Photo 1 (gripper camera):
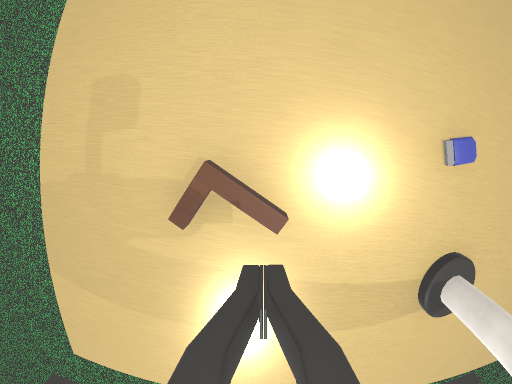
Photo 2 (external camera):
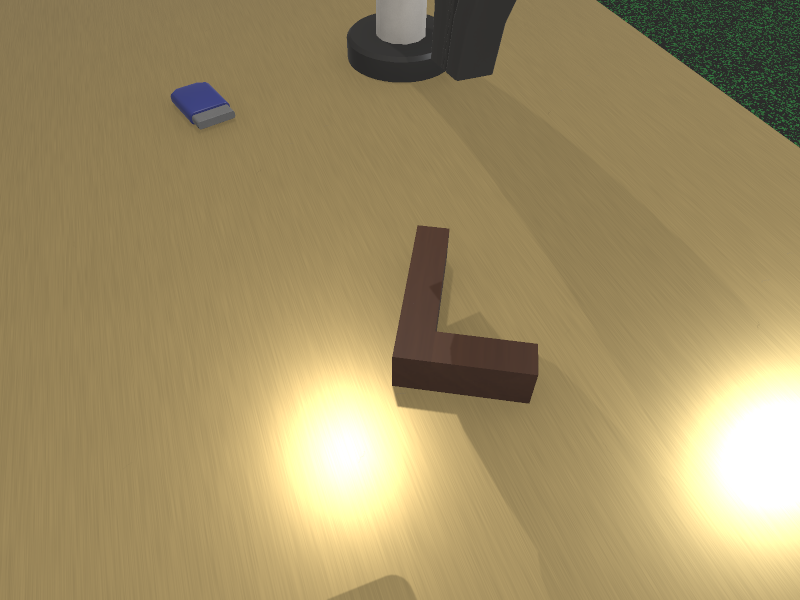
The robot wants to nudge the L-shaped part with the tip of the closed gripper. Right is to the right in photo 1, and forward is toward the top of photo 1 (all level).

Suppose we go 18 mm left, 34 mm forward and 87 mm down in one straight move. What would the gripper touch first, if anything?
Nothing
